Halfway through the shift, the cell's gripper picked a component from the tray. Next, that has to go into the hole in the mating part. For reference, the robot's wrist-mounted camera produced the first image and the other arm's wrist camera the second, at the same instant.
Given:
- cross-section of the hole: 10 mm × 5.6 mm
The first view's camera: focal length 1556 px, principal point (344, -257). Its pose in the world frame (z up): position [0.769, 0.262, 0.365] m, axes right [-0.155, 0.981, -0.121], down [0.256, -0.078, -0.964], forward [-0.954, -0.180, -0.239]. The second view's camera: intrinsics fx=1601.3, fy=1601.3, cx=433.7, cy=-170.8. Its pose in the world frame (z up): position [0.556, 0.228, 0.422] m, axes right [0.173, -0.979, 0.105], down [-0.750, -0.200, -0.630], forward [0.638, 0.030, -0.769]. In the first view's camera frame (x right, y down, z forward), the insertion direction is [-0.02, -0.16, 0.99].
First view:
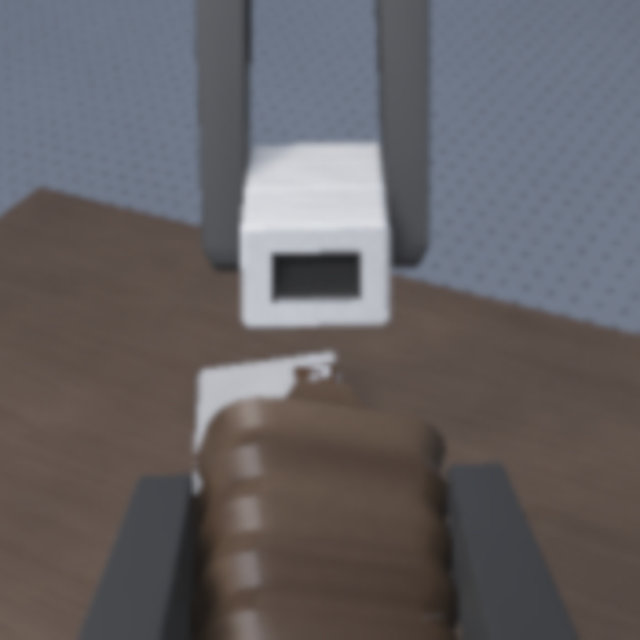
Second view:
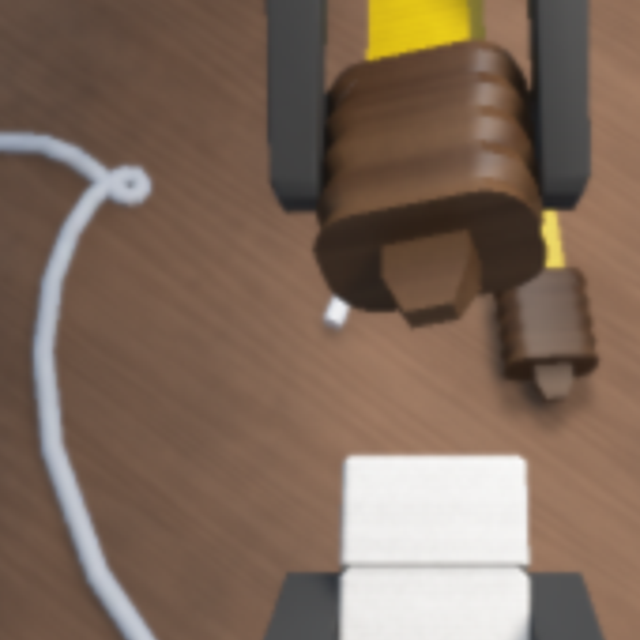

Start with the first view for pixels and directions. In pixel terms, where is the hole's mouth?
(316, 276)

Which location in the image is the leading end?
(318, 389)

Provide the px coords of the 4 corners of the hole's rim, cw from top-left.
(273, 255), (357, 253), (358, 297), (274, 299)

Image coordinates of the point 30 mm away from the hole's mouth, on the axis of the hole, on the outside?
(315, 426)

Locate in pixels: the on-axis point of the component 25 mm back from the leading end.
(324, 615)

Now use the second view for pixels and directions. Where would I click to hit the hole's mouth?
(434, 473)

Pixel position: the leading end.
(431, 315)

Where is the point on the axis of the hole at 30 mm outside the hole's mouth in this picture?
(434, 184)

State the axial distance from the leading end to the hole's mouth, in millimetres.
16.9 mm

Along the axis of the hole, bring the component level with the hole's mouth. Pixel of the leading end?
(431, 482)

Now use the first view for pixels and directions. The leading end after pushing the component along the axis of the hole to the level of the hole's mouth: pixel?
(318, 308)

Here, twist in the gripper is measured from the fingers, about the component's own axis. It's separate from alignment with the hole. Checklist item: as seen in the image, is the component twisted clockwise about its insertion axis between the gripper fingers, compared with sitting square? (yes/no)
Yes

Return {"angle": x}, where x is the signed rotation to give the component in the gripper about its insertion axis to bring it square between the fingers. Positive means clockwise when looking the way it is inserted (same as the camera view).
{"angle": -15}

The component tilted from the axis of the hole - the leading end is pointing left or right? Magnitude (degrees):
Left, 1°

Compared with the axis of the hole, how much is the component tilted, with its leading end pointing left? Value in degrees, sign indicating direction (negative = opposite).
1

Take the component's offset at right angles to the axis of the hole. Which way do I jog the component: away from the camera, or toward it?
toward

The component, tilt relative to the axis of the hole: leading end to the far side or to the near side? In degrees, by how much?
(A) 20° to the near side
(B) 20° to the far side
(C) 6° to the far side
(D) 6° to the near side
A

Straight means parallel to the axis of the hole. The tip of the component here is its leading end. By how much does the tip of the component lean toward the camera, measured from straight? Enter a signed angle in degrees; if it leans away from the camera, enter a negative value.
20°

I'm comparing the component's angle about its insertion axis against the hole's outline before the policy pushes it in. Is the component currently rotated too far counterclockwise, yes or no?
No.

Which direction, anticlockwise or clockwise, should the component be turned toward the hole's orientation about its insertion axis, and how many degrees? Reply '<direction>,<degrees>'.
anticlockwise,15
